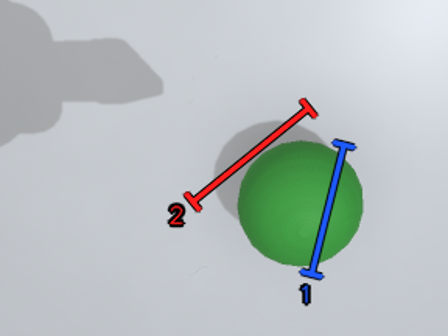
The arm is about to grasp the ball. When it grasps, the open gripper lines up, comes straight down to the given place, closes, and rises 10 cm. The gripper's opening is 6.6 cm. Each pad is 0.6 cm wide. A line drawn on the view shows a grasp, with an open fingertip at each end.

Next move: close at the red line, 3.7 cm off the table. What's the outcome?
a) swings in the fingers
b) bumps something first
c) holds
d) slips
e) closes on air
e
